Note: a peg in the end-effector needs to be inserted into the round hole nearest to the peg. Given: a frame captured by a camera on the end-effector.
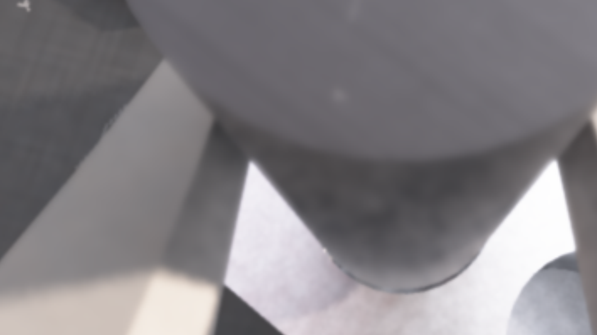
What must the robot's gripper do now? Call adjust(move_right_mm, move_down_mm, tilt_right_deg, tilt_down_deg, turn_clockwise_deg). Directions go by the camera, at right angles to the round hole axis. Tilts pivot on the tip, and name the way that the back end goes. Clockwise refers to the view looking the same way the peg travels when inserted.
adjust(0.0, 0.0, 0, 0, 0)
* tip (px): (403, 185)
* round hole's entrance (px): (403, 193)
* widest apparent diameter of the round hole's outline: 194 px
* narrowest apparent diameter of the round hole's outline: 188 px
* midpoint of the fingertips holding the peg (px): (403, 67)
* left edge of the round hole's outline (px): (308, 193)
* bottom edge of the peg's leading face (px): (403, 288)
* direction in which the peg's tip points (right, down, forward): [0.00, 0.38, 0.92]
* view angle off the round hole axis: 7.6°

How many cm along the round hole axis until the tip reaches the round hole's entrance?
Can't tell exactly when looking along the axis: about 0.00 to 1.10 cm. A side view would settle it.
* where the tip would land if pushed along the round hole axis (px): (403, 193)
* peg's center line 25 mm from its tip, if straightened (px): (403, 147)
